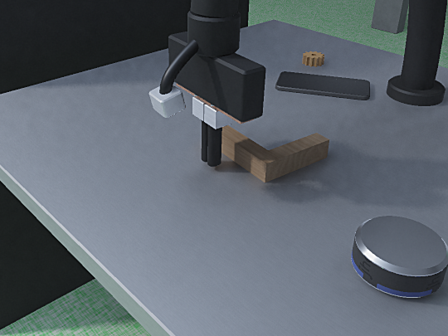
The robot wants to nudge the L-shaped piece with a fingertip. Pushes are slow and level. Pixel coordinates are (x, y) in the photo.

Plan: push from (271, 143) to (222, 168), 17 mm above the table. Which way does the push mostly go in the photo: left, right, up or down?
left

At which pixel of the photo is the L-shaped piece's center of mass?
(261, 150)

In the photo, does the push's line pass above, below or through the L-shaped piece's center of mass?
Through it

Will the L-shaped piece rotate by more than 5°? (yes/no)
no
